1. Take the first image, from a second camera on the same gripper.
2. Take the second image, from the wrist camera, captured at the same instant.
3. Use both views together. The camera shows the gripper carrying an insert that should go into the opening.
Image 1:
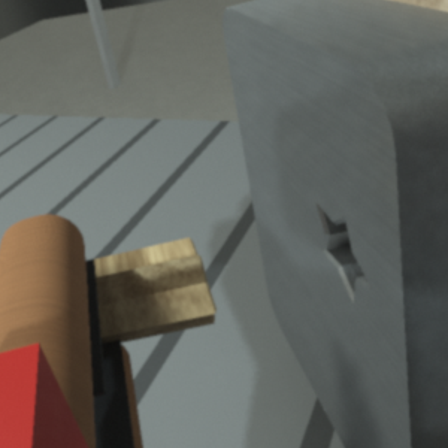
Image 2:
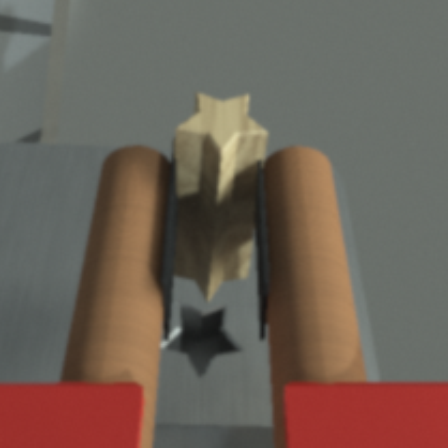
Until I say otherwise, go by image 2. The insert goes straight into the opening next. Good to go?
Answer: Yes. It's lined up and straight, so guide it straight in.
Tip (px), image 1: (205, 280)
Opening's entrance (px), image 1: (340, 251)
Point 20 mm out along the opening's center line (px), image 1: (224, 276)
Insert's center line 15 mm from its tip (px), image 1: (123, 297)
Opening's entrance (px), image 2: (201, 335)
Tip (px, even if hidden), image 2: (208, 265)
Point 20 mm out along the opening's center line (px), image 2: (207, 276)
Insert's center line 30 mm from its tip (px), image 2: (218, 158)
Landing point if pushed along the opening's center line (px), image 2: (201, 335)
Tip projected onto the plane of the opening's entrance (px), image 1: (339, 250)
